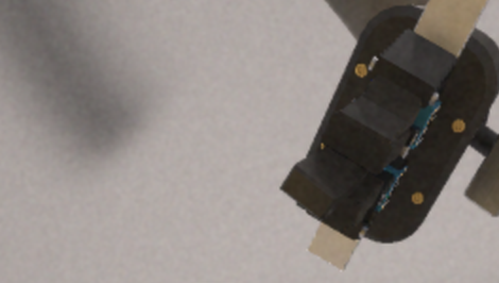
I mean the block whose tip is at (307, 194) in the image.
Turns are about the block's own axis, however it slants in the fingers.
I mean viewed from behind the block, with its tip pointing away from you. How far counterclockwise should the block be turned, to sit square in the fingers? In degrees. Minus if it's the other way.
-8.3
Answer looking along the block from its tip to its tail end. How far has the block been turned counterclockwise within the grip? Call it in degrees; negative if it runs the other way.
-8.3
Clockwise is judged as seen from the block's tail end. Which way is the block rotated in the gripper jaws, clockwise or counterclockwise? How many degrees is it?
Counterclockwise, 8.3°
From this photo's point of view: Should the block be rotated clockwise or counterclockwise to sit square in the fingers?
Counterclockwise
